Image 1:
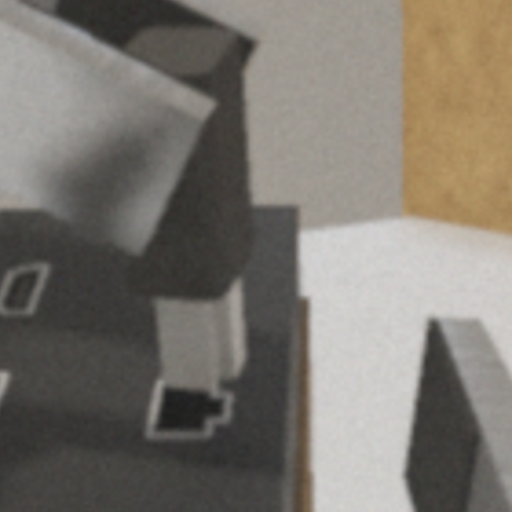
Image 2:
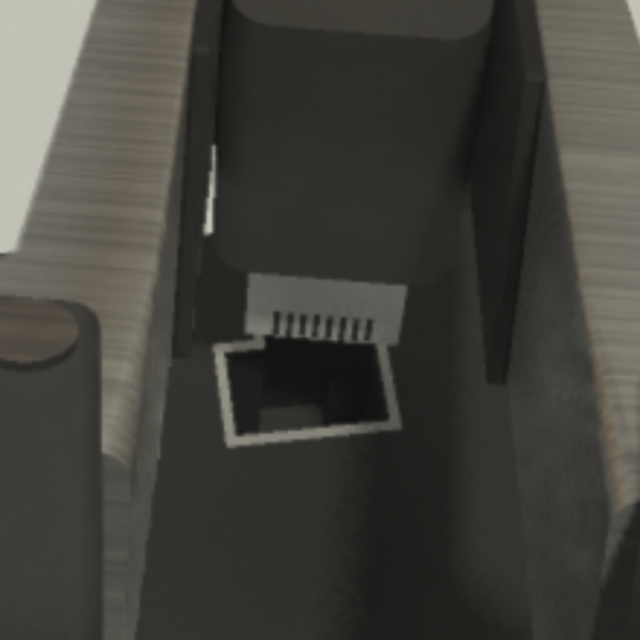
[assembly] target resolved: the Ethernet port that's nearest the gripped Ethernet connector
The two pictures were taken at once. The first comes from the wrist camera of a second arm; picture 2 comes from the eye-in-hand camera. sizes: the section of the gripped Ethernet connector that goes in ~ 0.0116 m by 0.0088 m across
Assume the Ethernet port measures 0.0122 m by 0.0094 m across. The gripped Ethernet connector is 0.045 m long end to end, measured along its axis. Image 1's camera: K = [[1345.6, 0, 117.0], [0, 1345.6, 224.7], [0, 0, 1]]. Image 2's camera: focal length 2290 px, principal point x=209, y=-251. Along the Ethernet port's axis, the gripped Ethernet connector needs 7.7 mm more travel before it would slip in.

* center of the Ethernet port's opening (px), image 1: x=183, y=407
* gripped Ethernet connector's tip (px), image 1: x=200, y=366
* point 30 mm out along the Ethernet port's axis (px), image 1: x=168, y=214
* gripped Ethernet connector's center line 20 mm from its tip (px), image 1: x=189, y=235
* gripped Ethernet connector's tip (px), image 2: x=322, y=301
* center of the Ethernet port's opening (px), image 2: x=306, y=386
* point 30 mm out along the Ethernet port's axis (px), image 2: x=327, y=181
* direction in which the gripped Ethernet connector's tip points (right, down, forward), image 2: [-0.02, 0.67, 0.74]
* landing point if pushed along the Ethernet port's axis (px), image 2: x=317, y=350
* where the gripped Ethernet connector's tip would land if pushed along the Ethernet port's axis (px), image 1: x=203, y=413
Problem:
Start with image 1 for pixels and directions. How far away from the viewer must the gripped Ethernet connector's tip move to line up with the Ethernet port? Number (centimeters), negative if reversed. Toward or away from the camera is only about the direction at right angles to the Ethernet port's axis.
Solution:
0.2
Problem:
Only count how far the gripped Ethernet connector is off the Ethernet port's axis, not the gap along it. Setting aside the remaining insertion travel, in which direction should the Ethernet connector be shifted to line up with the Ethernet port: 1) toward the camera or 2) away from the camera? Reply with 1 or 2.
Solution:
2
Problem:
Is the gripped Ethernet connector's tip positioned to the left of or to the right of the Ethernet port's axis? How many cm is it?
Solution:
right, 0.3 cm
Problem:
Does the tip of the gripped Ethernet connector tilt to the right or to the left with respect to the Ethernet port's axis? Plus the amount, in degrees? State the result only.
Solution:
right, 1 deg
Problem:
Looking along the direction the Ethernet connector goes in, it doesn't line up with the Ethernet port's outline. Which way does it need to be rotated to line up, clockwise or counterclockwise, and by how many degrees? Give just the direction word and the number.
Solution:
counterclockwise 11
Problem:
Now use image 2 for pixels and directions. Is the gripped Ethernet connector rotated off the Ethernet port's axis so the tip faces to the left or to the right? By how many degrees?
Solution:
0 deg
